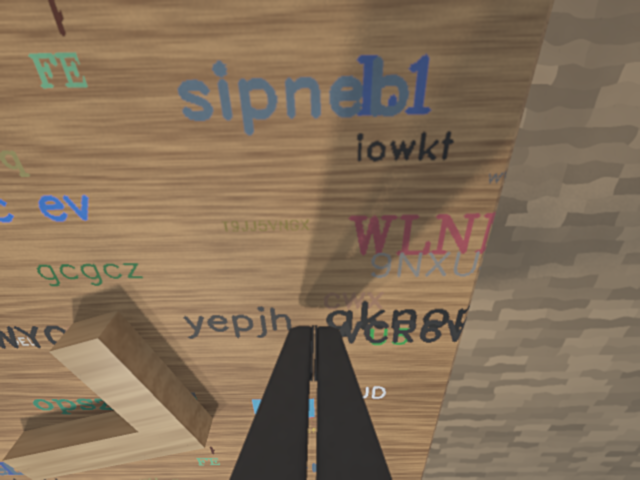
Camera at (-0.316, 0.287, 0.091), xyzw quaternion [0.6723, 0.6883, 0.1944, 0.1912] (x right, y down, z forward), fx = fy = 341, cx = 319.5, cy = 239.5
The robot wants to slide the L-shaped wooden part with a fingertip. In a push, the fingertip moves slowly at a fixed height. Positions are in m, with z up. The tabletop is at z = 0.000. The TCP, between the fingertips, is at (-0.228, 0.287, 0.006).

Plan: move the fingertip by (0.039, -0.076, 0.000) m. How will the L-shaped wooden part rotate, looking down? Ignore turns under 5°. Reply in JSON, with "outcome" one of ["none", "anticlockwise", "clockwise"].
{"outcome": "anticlockwise"}

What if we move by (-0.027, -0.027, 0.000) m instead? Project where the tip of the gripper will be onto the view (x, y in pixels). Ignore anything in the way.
(228, 263)

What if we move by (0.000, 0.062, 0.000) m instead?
(491, 332)

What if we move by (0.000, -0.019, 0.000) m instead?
(260, 328)

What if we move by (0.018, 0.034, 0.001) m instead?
(403, 367)

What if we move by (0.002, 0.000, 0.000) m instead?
(314, 333)
